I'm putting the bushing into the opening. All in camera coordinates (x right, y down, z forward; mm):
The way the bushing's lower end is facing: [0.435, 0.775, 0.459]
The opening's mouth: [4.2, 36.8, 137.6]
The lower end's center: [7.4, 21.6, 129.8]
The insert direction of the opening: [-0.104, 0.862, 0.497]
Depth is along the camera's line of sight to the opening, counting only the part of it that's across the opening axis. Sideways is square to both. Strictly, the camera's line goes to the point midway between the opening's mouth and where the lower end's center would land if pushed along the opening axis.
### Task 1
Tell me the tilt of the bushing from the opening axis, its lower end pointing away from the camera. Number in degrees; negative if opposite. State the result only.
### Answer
6

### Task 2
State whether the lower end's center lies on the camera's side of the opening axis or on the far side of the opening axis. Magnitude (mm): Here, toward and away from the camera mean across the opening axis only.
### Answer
1.0 mm to the far side

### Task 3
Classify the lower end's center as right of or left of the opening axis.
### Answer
right

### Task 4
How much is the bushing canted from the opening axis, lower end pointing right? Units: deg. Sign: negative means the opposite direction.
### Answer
31
